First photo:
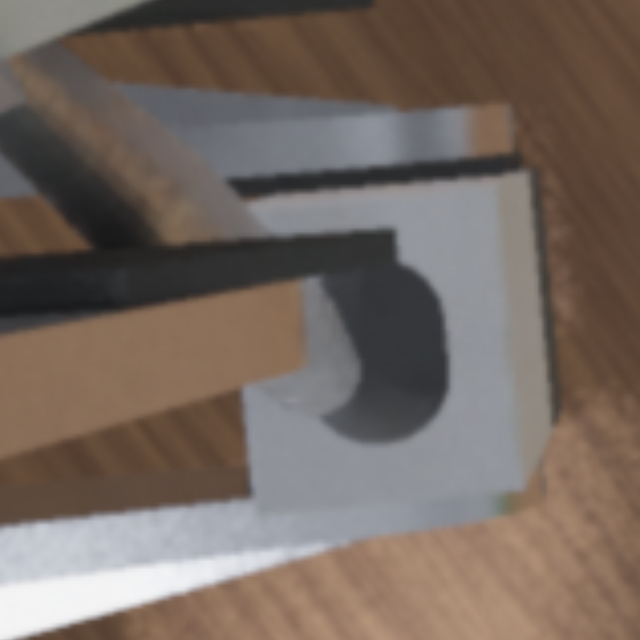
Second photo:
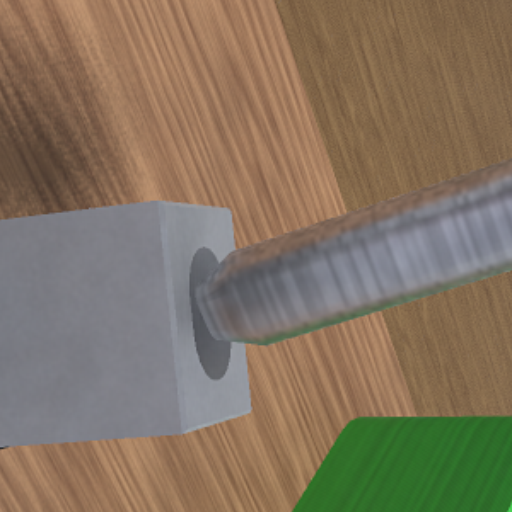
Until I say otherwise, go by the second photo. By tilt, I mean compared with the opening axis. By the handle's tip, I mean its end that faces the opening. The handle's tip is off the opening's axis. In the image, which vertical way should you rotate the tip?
Up

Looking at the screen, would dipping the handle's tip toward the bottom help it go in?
No

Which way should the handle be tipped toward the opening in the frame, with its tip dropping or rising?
rising

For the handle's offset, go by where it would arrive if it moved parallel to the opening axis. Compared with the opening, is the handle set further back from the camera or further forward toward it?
Further forward

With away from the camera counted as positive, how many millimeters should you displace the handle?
3.8 mm

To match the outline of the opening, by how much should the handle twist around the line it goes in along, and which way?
Clockwise, 20°.

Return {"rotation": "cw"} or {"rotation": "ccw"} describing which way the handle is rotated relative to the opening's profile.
{"rotation": "ccw"}

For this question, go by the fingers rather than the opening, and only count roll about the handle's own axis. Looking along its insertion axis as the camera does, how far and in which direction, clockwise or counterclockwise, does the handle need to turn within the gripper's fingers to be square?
It needs to turn 20° clockwise in the fingers.
